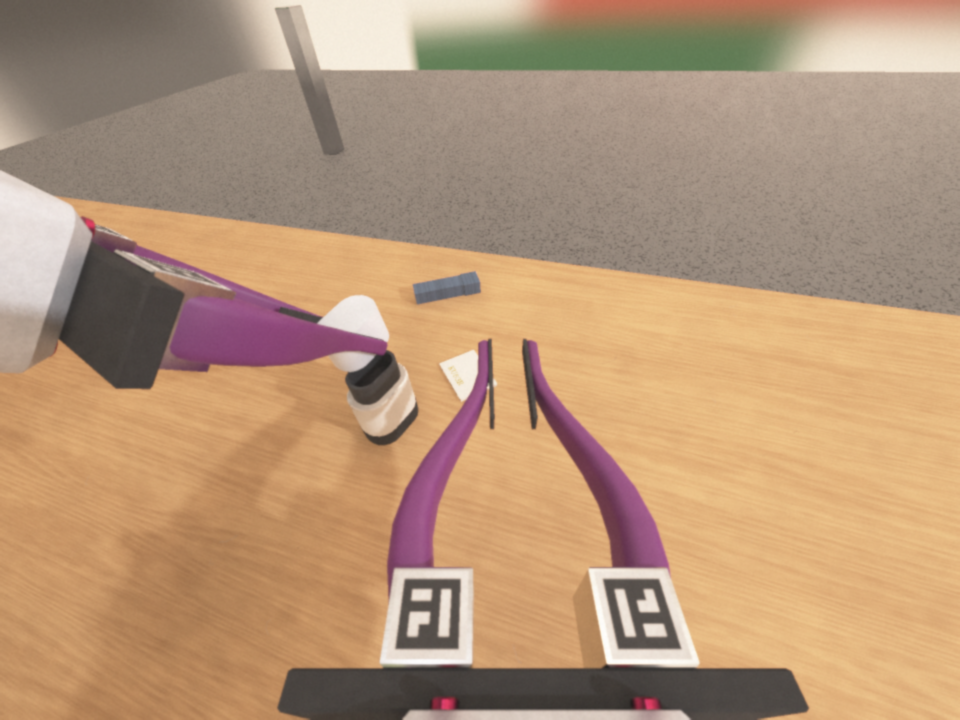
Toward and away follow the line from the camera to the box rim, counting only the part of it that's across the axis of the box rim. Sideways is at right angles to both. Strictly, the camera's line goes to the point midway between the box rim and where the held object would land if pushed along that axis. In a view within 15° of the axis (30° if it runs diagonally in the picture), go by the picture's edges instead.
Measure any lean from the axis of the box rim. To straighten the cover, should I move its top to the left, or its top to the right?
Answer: Top to the right

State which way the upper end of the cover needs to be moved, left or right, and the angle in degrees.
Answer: Right, 5 degrees

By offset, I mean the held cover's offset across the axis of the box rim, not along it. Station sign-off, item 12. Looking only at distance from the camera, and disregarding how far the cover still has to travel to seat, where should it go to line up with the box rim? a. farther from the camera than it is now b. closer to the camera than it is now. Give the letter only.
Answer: b

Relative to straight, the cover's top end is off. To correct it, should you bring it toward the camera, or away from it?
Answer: away

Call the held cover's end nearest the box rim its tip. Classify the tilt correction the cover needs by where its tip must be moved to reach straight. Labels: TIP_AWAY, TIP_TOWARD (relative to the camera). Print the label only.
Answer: TIP_TOWARD
